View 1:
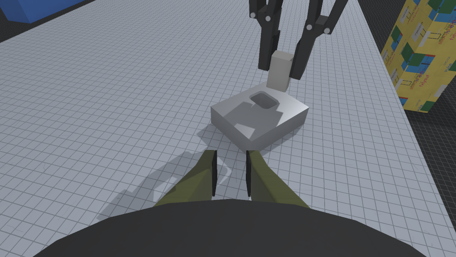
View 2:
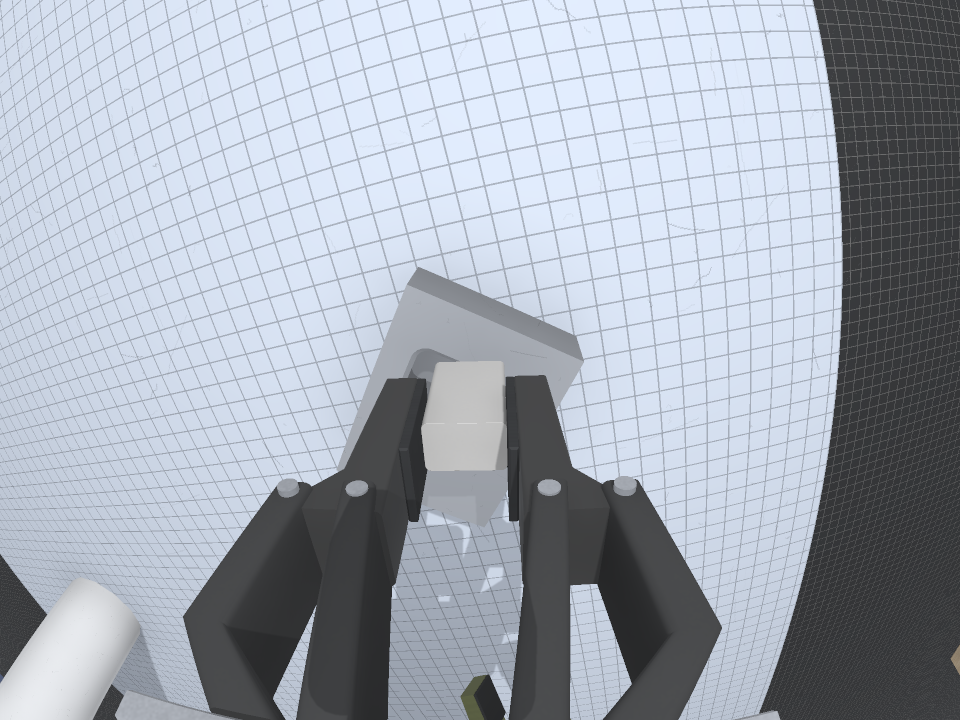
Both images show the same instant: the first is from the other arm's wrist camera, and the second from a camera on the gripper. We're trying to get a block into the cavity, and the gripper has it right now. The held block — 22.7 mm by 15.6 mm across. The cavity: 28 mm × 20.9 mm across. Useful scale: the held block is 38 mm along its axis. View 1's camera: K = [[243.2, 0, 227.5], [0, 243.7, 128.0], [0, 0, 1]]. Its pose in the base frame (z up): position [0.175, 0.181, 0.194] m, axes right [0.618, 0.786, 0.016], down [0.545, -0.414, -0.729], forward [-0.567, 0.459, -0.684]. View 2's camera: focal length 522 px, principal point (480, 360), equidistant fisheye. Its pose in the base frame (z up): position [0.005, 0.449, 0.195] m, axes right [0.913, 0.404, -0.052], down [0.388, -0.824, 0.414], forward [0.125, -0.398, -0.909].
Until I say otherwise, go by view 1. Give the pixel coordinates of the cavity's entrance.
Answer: (263, 99)

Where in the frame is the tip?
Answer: (277, 86)

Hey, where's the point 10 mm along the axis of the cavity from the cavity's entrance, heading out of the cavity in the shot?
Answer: (264, 92)

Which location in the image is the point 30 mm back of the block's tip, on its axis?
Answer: (282, 62)

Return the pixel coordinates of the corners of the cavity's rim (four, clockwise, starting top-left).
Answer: (249, 97), (261, 91), (278, 102), (265, 108)

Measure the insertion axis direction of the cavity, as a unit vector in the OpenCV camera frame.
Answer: [-0.02, 0.73, 0.68]

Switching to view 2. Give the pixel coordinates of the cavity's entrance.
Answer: (444, 387)

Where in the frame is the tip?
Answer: (470, 382)

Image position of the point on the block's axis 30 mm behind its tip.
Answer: (466, 431)

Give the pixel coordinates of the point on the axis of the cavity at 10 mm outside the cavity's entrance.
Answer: (441, 400)

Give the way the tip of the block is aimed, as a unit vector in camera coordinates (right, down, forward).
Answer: [0.02, -0.42, 0.91]

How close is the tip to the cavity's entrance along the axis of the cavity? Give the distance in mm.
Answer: 15.8 mm

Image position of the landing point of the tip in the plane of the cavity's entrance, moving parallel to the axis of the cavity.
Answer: (473, 362)

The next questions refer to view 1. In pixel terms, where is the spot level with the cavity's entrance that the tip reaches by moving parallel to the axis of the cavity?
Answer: (275, 97)

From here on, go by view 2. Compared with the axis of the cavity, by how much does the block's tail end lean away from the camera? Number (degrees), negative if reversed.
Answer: 0

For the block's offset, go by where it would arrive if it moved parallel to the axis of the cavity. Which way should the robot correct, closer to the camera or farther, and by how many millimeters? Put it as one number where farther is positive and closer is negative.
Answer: +12.2 mm

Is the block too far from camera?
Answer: No

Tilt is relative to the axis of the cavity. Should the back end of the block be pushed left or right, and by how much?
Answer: Left, 2°

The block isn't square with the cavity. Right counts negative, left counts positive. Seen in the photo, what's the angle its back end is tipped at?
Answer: -2°

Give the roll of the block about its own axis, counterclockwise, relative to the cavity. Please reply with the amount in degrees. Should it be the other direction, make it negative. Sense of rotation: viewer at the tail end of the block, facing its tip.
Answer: 26

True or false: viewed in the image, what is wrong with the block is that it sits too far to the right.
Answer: True
